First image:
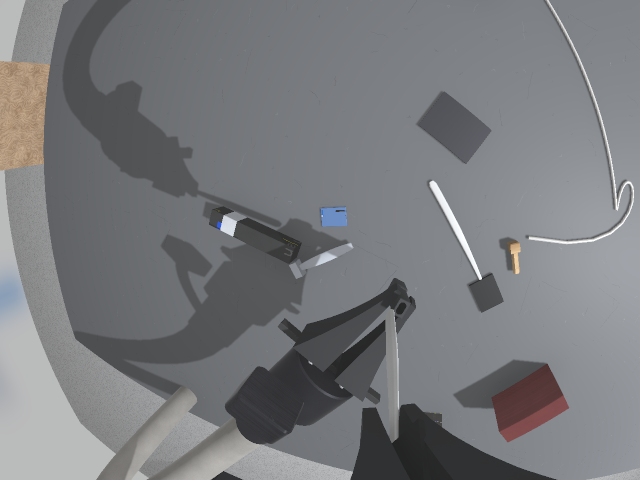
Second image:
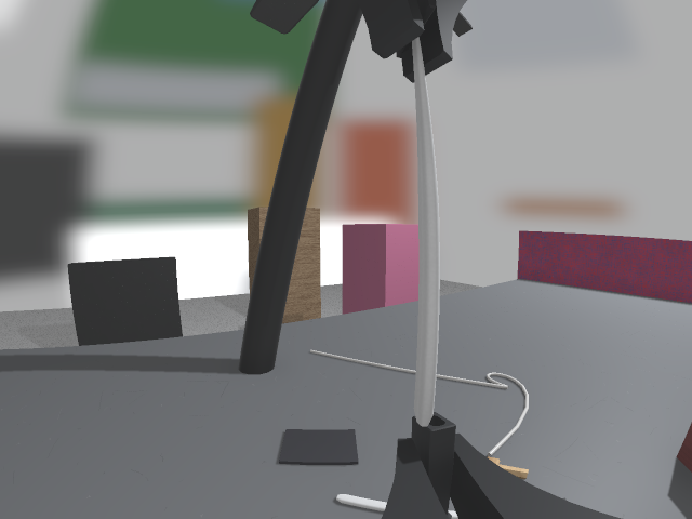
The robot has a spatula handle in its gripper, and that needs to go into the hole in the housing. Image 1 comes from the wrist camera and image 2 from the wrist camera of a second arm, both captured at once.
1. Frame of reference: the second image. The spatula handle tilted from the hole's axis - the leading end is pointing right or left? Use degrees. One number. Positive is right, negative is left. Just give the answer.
-3
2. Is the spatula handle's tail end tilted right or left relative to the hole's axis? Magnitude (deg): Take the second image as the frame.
Right, 3°
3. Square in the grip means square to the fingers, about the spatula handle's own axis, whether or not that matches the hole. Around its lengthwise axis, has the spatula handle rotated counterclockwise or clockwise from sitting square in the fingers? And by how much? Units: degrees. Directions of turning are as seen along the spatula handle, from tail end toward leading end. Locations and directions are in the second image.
Clockwise, 27°
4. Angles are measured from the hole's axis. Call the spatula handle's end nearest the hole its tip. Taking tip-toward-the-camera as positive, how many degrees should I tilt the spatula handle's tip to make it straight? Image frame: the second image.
3 degrees
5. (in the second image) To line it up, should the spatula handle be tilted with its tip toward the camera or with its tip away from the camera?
Tilt it 3° with its tip toward the camera.
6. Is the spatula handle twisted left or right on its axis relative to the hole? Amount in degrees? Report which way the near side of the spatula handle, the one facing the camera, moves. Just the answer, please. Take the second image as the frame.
Left, 2°
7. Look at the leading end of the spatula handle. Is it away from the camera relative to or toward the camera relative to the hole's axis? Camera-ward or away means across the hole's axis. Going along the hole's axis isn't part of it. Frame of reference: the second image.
Toward
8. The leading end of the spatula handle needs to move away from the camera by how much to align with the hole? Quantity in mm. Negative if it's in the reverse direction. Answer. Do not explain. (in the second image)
7.8
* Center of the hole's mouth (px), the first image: (401, 308)
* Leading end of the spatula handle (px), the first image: (389, 311)
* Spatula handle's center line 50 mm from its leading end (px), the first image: (391, 346)
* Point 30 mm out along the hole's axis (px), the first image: (405, 323)
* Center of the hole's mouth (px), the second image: (433, 420)
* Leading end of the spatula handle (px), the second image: (422, 423)
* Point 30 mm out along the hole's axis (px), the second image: (434, 326)
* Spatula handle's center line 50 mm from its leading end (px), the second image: (429, 248)
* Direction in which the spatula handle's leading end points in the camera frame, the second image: [-0.01, 1.00, -0.04]
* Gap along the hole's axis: 2.4 mm
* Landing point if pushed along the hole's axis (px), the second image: (422, 430)
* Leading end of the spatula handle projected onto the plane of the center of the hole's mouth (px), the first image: (389, 310)
